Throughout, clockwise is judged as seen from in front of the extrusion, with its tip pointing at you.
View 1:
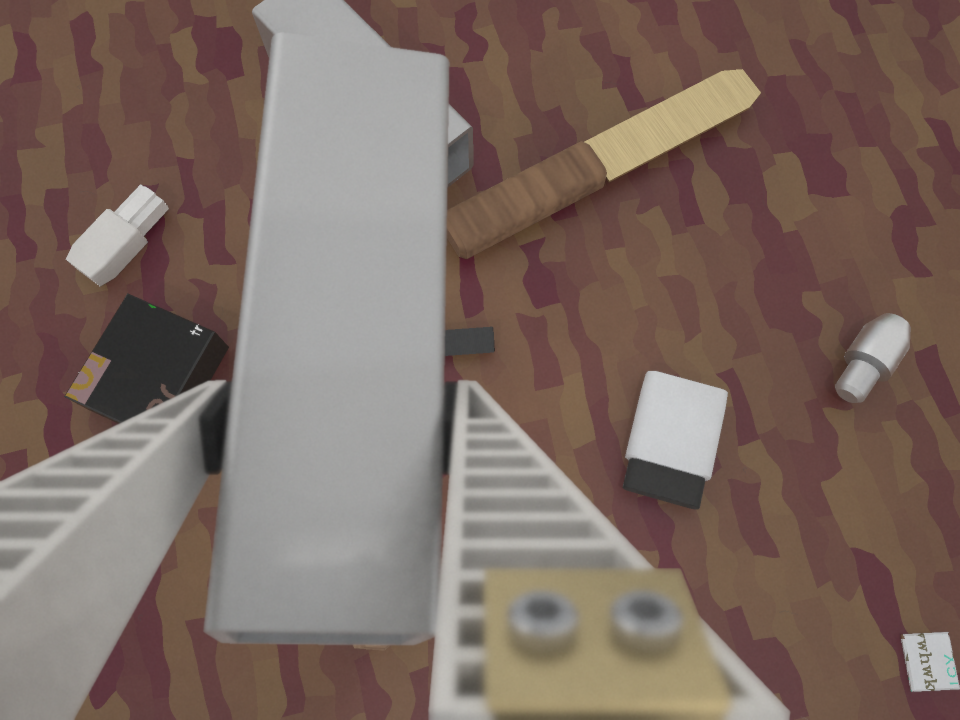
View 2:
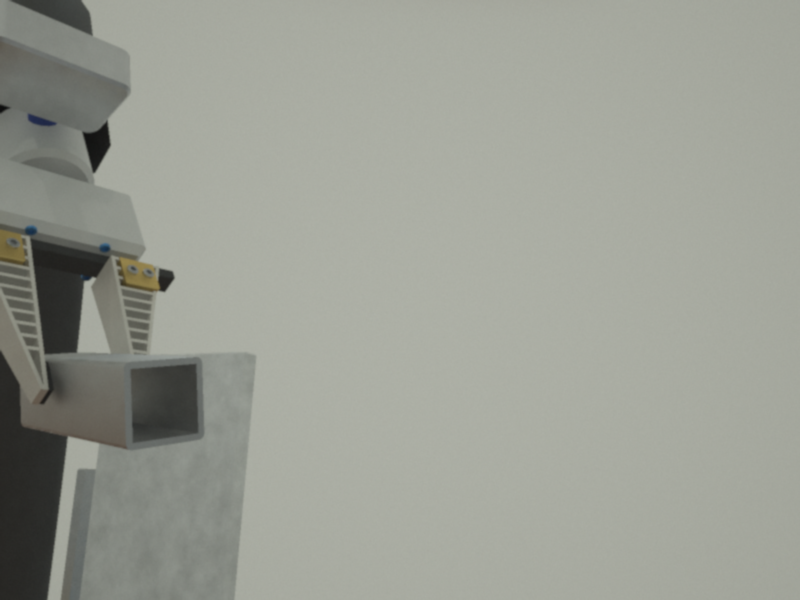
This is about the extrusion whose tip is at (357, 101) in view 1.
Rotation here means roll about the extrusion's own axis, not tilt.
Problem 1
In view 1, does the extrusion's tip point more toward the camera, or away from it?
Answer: away
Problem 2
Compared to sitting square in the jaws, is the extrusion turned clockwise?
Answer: no
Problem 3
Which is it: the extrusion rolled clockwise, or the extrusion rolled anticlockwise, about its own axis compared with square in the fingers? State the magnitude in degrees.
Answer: anticlockwise, 11°
